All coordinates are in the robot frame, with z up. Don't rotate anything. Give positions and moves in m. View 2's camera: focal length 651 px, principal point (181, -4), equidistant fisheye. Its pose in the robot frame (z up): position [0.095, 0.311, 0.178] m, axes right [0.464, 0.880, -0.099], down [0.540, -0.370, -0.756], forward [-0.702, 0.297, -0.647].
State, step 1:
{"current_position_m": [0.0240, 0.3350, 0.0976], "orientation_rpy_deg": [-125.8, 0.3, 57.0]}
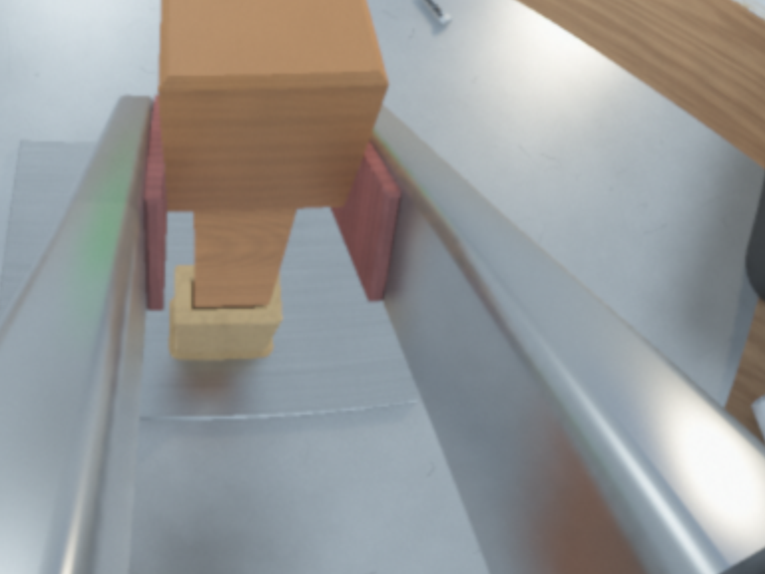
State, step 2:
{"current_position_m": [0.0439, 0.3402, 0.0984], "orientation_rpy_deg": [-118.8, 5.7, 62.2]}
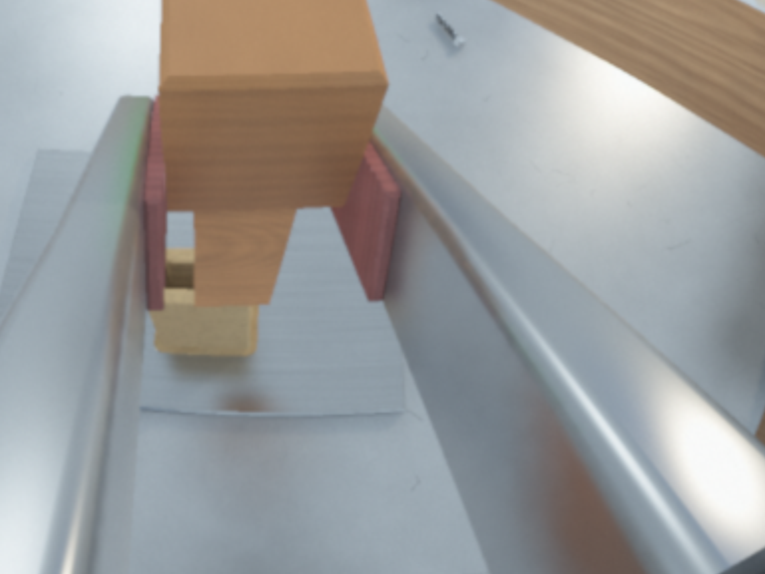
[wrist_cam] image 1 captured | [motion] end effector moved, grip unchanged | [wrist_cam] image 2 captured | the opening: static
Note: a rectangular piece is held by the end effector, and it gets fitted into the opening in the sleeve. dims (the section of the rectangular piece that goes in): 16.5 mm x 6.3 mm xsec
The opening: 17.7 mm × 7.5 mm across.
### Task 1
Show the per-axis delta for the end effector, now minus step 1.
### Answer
[0.0199, 0.0052, 0.0008]
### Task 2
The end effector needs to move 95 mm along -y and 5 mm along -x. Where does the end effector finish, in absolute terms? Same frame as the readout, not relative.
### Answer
[0.0389, 0.2452, 0.0984]
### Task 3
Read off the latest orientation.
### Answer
[-118.8, 5.7, 62.2]
